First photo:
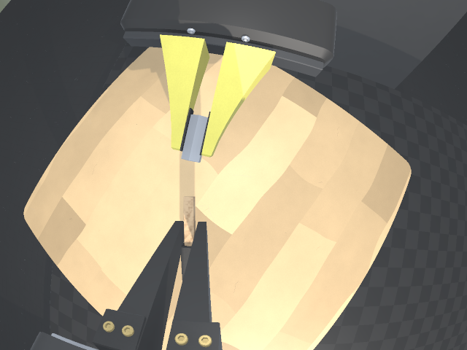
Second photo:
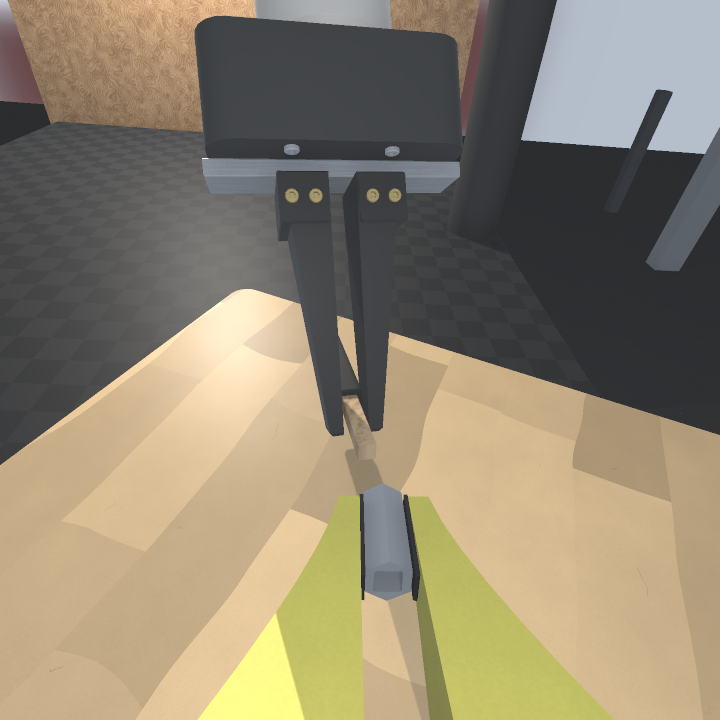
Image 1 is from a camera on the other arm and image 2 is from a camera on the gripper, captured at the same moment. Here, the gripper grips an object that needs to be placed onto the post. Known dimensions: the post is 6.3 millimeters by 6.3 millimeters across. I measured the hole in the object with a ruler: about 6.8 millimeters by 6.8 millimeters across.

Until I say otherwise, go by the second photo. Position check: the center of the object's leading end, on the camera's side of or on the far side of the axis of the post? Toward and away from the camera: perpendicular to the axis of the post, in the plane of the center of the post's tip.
Camera's side
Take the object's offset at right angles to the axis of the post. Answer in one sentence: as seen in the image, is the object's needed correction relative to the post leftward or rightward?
Its needed correction is rightward.
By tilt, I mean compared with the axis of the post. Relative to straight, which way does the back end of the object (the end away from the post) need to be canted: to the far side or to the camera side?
Far side
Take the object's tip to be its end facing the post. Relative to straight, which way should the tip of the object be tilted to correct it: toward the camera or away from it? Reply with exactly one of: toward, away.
toward
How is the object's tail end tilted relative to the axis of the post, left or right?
Left
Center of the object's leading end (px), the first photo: (190,160)
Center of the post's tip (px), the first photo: (189,196)
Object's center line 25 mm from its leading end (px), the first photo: (199,121)
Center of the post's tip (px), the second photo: (367,452)
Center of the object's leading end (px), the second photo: (381,500)
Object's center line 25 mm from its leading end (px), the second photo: (387,572)
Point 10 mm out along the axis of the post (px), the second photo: (374,472)
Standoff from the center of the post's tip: 22 mm
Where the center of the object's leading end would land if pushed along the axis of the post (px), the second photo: (364,450)
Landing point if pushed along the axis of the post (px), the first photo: (190,196)
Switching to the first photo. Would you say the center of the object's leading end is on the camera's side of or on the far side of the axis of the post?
Camera's side
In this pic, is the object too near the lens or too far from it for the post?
Too near
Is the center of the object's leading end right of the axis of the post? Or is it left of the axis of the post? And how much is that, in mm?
Right, 1 mm
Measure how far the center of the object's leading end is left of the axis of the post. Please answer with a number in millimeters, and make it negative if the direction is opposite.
-1
